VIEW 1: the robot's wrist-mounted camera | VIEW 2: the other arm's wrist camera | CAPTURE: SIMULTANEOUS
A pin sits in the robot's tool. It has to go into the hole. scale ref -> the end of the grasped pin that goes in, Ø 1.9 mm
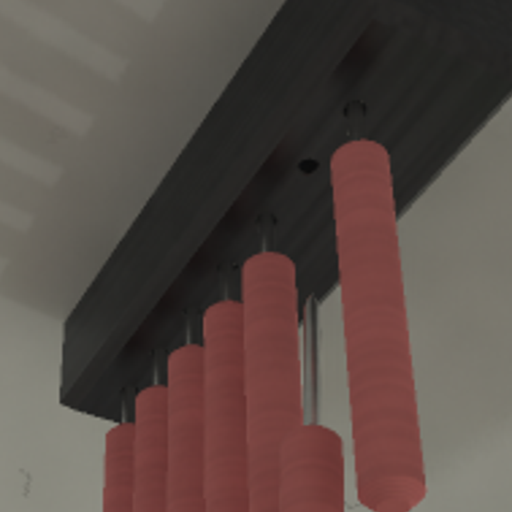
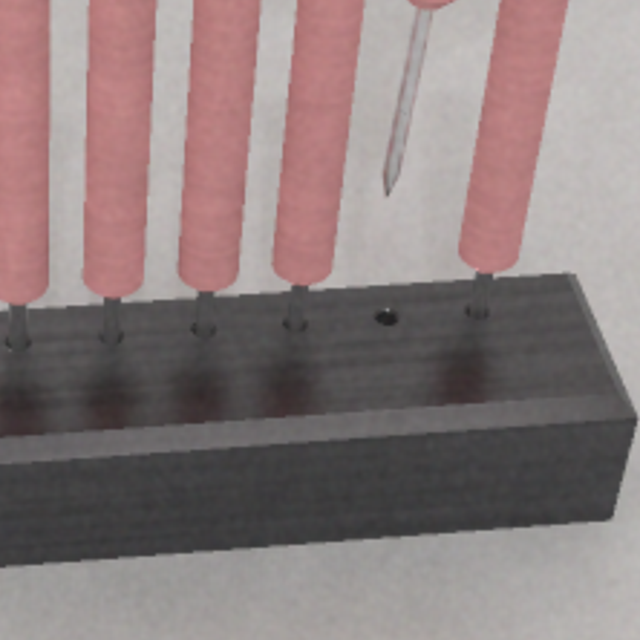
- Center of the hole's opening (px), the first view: (308, 167)
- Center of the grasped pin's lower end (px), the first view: (311, 292)
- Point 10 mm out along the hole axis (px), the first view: (312, 228)
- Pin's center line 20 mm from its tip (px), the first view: (311, 417)
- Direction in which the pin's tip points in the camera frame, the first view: [0.06, -0.76, 0.65]
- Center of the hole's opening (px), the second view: (386, 316)
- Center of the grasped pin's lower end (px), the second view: (386, 196)
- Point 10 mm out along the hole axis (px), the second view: (397, 247)
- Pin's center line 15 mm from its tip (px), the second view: (412, 69)
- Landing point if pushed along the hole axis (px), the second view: (368, 323)
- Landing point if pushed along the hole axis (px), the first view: (304, 182)
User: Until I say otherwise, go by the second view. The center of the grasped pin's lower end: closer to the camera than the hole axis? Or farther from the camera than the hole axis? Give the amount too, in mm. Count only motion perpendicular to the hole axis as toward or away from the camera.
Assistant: 1 mm closer
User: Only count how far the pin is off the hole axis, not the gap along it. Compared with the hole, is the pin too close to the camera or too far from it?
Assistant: Too close
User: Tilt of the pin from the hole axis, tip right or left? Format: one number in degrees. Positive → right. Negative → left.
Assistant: -3
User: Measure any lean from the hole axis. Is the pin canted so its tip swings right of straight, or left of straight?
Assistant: Left
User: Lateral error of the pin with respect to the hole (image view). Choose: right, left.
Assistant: Left
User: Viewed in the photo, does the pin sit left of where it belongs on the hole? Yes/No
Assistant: Yes
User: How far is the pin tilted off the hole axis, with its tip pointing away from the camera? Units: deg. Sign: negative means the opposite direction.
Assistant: -8
